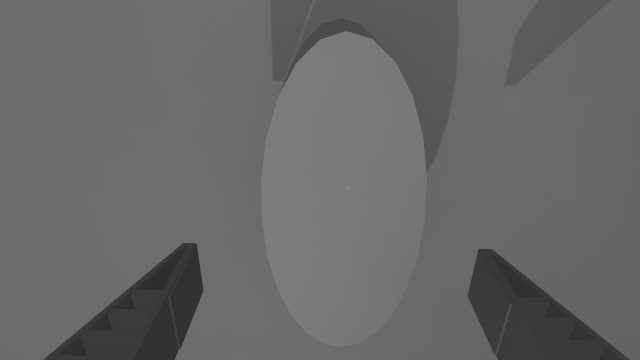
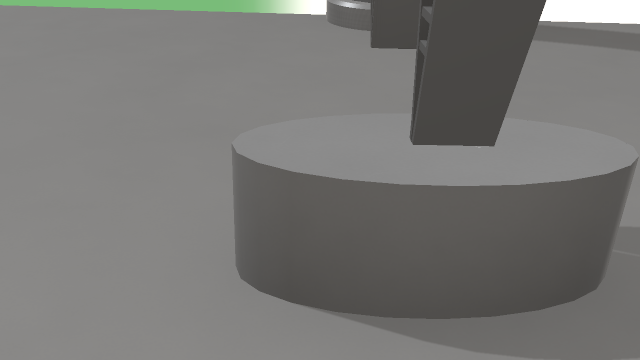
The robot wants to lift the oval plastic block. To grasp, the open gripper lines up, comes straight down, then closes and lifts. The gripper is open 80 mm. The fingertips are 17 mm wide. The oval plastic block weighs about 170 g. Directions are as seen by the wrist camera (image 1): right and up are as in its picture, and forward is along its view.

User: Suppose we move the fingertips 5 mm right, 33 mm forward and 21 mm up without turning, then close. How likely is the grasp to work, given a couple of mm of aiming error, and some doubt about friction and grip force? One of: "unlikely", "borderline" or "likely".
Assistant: likely

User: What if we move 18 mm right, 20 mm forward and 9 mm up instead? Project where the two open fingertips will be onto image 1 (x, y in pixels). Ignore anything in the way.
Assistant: (269, 229) and (502, 234)

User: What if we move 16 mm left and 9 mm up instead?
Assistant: (146, 236) and (418, 241)
